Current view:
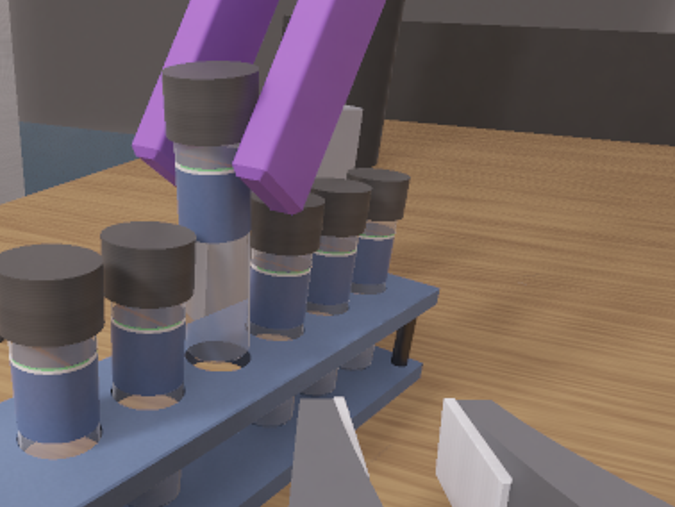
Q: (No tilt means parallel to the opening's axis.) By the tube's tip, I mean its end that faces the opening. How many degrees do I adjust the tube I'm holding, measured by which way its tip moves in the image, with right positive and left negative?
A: -4°
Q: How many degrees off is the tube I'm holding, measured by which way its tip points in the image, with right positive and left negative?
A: 4°
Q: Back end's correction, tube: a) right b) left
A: a
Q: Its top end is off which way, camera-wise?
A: Toward the camera.
